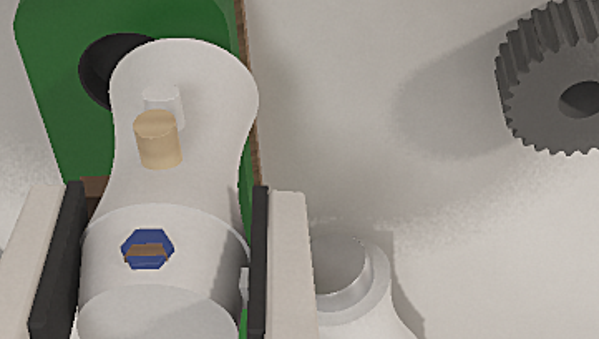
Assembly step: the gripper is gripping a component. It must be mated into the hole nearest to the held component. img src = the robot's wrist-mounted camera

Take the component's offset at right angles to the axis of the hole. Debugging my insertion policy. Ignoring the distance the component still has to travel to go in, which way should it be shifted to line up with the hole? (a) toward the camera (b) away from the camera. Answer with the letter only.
b

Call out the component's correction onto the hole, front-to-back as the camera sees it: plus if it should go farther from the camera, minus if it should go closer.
+2.5 mm

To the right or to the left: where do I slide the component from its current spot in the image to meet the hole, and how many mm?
To the left, 10.0 mm

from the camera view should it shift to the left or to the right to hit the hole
to the left

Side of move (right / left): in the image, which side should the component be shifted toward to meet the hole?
Left
